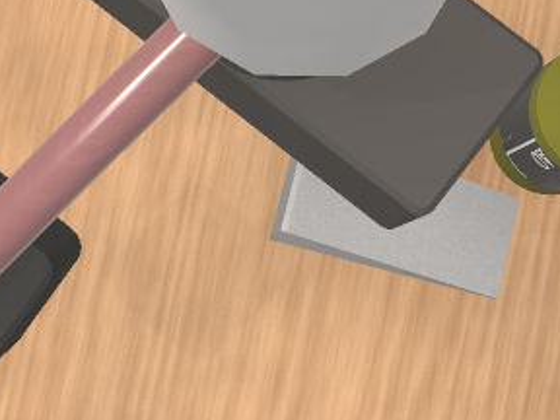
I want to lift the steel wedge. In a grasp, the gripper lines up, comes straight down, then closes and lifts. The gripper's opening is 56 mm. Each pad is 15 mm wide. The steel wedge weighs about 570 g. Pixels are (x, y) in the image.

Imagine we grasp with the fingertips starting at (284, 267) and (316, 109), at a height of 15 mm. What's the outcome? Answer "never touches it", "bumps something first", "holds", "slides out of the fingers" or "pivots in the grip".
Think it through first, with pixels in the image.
Way in: clear.
The fingers overlap it by 30 mm from their tips.
Width at the pads: 36 mm
Once gripped, the pads press on it head-on.
Weight: about 570 g
Center of mass: (367, 207), 26 mm horizontally from the middle of where it's gripped
The pads can hold that.
Answer: holds
